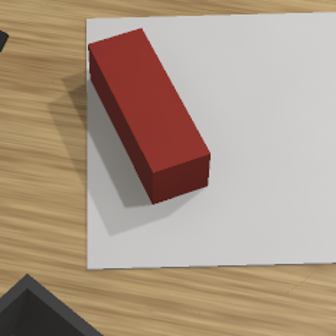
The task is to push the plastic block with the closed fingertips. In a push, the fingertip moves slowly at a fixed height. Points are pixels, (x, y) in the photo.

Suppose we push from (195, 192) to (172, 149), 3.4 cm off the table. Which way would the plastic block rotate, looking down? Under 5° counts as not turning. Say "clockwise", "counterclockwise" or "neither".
neither
